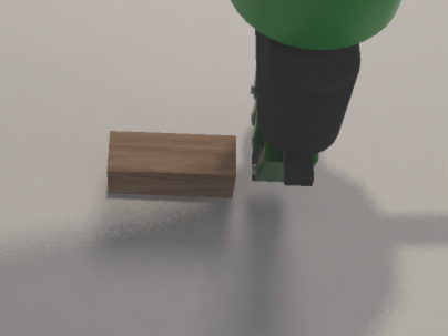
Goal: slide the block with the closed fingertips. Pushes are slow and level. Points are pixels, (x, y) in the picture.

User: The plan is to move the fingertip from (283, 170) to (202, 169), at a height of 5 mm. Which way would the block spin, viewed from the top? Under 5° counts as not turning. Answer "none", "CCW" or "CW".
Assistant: none
